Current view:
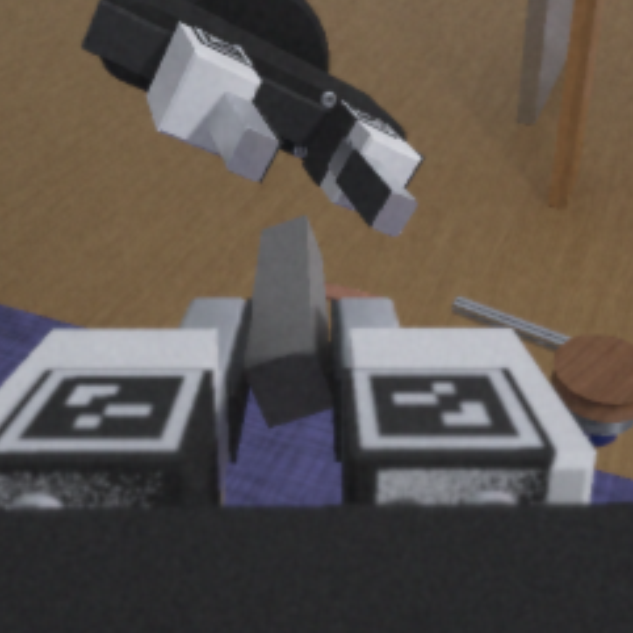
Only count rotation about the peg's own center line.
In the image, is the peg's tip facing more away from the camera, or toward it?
away

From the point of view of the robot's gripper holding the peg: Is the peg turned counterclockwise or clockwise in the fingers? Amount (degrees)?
19° counterclockwise

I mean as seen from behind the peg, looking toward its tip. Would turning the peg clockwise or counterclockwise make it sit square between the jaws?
clockwise

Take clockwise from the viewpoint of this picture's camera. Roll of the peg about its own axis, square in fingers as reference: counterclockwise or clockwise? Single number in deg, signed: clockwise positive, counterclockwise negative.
-19

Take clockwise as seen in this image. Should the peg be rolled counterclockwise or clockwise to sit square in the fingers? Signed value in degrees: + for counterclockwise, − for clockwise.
-19
